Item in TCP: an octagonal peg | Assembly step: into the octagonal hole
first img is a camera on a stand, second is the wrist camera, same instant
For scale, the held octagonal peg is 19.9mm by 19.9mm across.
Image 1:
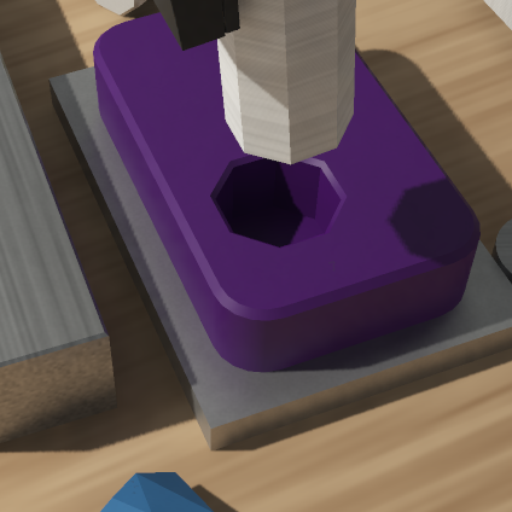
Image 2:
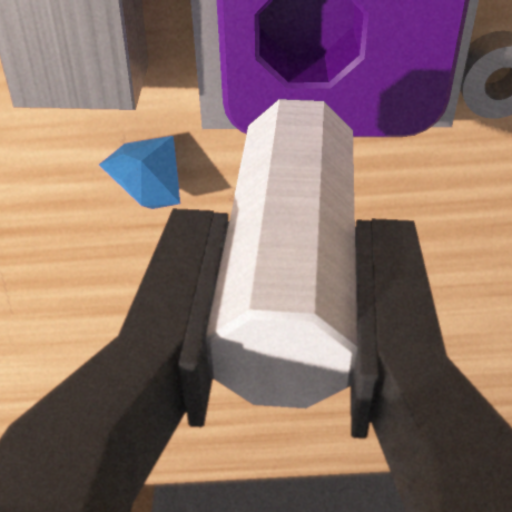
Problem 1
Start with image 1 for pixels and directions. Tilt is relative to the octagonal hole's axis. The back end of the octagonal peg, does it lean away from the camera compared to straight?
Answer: No
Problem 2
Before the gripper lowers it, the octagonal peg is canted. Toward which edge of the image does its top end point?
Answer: Left
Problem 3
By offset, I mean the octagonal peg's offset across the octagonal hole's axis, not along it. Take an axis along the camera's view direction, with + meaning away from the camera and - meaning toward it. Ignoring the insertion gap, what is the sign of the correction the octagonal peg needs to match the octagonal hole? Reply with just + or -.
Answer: +
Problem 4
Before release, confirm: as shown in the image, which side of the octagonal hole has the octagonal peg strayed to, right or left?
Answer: Right
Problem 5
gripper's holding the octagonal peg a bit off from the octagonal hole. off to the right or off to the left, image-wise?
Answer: to the right
